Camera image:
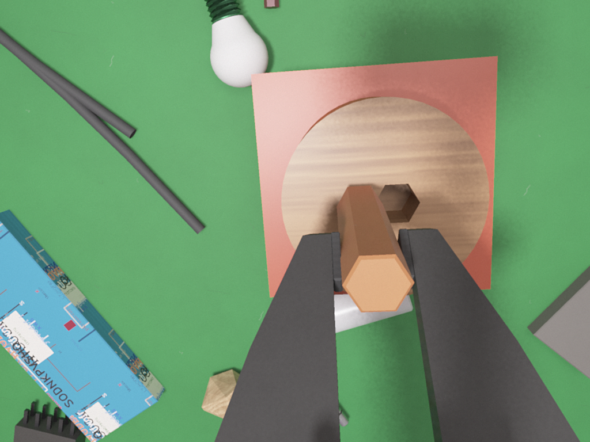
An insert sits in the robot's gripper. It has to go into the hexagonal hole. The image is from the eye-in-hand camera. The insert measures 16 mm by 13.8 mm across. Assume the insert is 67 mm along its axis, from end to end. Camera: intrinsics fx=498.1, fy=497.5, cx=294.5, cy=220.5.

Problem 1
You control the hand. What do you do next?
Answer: Tilt the insert's tail end 3° toward the top of the picture, pivoting on its leading end. Shift the insert 13 mm to the right. Then slide it straight in.
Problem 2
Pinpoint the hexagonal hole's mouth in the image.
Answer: (397, 203)
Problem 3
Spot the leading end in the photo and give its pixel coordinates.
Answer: (359, 204)
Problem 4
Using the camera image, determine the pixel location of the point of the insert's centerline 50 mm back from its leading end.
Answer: (371, 256)
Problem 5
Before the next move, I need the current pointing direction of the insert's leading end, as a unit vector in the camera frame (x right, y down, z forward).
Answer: [0.06, -0.30, 0.95]
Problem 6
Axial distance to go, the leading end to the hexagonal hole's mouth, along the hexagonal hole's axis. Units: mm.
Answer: Unclear from nearly end-on: about 0 to 8 mm. A side view would settle it.
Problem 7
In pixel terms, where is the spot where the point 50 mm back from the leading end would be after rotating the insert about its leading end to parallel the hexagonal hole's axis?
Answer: (370, 246)
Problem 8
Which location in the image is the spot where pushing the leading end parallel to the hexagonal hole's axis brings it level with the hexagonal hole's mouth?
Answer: (359, 202)
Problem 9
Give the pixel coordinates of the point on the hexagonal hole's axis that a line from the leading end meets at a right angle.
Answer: (398, 205)
